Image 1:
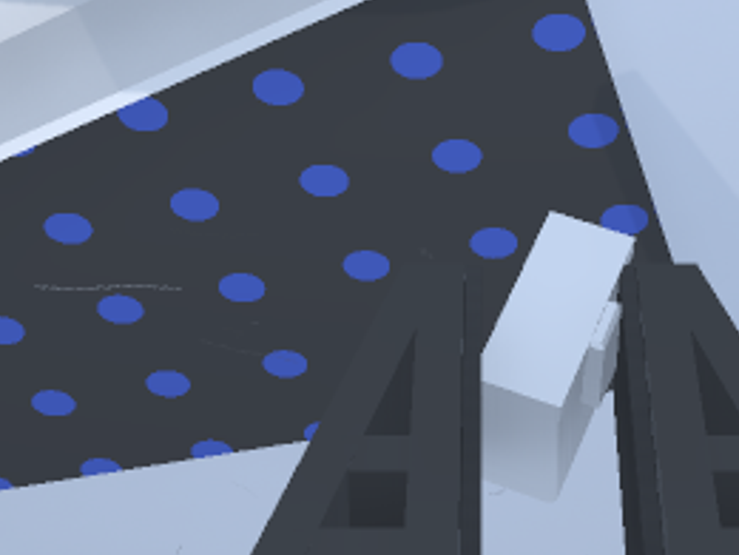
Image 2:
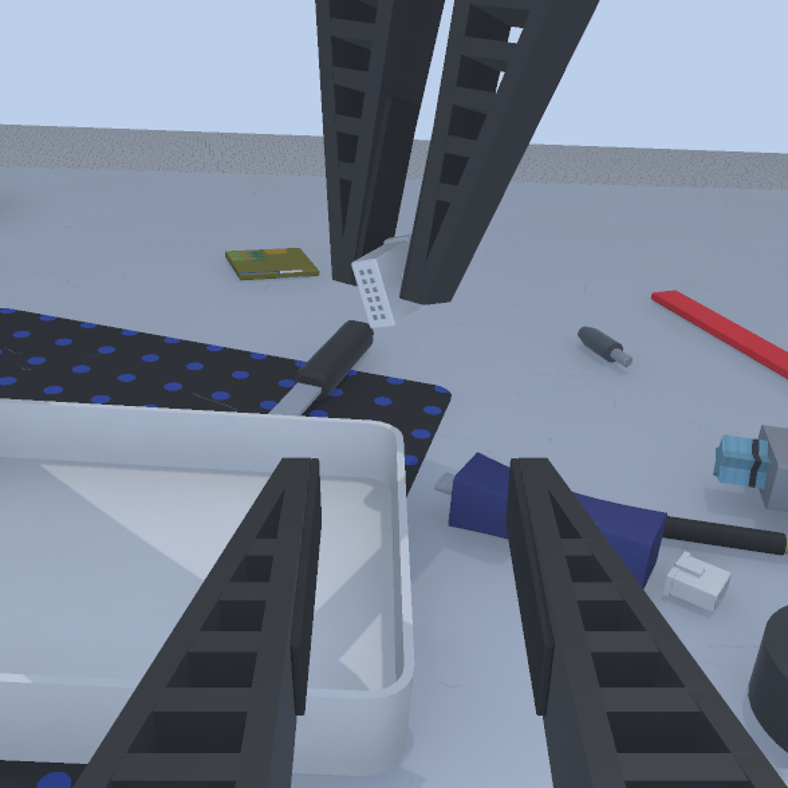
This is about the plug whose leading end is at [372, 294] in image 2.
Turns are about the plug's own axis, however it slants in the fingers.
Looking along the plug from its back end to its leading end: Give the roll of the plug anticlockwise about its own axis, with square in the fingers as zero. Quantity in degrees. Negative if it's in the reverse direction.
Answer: -22

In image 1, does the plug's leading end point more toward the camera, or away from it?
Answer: Away

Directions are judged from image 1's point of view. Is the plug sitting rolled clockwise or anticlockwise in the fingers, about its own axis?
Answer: Clockwise

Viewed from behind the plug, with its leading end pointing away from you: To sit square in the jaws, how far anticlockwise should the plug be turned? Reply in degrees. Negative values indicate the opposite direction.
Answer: 22
